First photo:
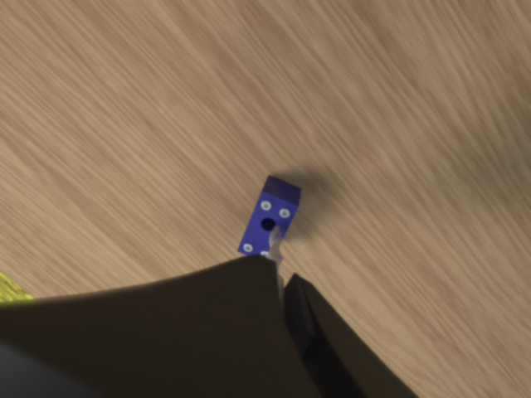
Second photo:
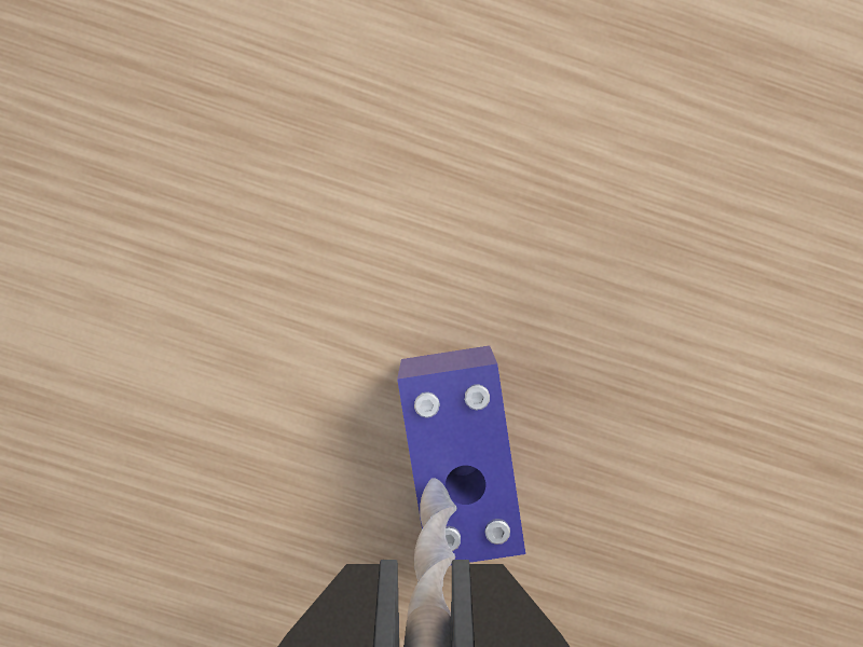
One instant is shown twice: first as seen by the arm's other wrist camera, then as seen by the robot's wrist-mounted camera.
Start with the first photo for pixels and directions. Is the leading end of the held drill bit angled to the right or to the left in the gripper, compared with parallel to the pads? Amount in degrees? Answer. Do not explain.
2° left

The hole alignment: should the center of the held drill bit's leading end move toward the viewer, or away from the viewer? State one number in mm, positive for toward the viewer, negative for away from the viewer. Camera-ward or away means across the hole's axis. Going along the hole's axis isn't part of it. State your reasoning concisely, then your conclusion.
The first photo: leading end at [277, 231], hole at [268, 224]
The second photo: leading end at [439, 492], hole at [465, 485]
Let g be the gap along the axis, d the offset away from the first photo's camera, and s the offset to the right in the first photo
s ≈ 4.9 mm
In the first photo it looks 2.0 mm out along the axis: 0.52 g + 0.86 d - 0.03 s = 2.0
In the second photo it looks 0.9 mm out along the axis: 0.31 g - 0.94 d + 0.15 s = 0.9
Solving: g = 2.9 mm, d = 0.8 mm
So: 0.8

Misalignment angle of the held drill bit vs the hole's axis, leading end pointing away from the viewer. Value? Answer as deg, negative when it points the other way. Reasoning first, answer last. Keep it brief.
If it were straight, the held drill bit would be seen about 32° from end-on
It's seen about 25° from end-on
Its rear end leans 32 - 25 = 7° toward the viewer, so its leading end points away from the viewer
So: 7

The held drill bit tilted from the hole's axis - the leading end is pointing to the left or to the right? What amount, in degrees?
5° left
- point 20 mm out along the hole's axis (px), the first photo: [261, 247]
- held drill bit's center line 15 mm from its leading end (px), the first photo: [276, 246]
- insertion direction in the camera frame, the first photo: [0.16, -0.42, 0.89]
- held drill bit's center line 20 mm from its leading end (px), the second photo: [435, 549]
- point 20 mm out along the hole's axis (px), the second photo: [470, 523]
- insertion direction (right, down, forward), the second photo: [0.00, -0.13, 0.99]
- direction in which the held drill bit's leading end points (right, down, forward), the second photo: [0.04, -0.27, 0.96]
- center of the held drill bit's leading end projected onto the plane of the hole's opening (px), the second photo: [439, 488]
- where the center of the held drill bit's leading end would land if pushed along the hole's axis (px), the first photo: [277, 228]
